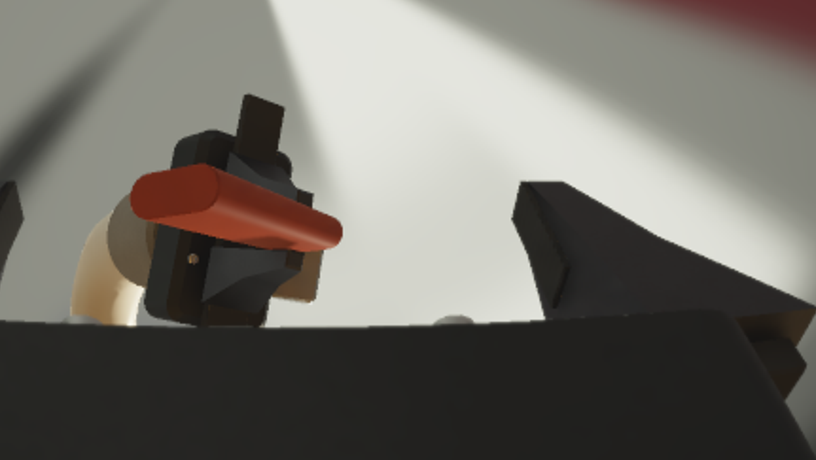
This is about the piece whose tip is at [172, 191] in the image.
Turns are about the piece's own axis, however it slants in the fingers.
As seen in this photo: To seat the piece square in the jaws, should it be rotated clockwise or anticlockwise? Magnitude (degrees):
Clockwise, 12°
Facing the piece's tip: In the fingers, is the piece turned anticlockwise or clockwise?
Anticlockwise
